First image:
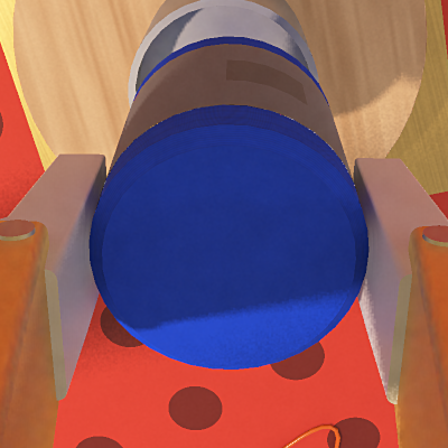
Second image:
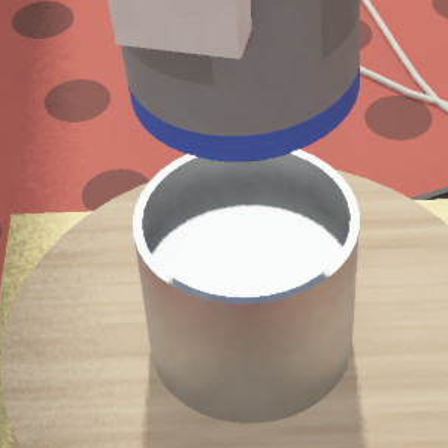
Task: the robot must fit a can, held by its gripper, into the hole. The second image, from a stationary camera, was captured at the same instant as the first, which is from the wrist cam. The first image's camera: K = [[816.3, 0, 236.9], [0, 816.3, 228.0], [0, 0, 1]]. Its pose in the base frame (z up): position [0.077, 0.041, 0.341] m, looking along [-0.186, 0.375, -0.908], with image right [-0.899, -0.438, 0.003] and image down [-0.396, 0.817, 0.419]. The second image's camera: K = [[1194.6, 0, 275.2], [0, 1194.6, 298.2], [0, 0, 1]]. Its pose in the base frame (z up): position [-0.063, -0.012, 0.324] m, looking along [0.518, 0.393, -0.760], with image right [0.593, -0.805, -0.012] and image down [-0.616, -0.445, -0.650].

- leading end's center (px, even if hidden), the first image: (230, 135)
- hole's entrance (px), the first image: (223, 95)
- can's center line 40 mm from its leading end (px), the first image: (229, 236)
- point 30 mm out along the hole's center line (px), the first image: (222, 139)
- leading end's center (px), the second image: (245, 93)
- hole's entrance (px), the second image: (246, 217)
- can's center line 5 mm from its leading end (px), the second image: (243, 68)
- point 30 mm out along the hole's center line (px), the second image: (240, 91)
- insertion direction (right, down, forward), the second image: [0.01, 0.65, 0.76]
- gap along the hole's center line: 31.1 mm
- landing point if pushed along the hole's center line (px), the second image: (251, 224)
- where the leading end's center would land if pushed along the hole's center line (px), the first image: (231, 90)
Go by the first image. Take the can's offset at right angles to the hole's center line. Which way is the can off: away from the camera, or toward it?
toward
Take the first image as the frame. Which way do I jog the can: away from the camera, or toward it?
away
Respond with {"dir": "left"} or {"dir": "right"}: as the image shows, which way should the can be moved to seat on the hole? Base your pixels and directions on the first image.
{"dir": "left"}
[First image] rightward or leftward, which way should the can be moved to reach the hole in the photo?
leftward
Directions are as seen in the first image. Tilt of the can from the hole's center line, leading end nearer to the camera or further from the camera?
nearer
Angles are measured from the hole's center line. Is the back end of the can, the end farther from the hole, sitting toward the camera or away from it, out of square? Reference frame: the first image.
Away from it
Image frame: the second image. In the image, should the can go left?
Yes
